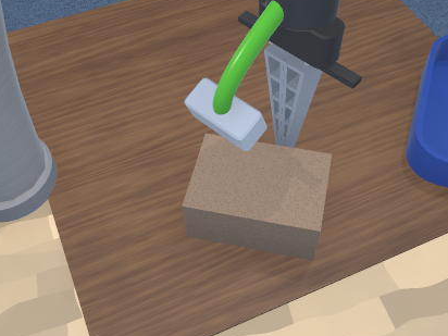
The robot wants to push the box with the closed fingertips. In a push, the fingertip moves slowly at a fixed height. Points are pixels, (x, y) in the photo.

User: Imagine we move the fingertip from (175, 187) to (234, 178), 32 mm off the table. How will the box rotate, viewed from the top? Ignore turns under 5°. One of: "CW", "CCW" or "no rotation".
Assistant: CW
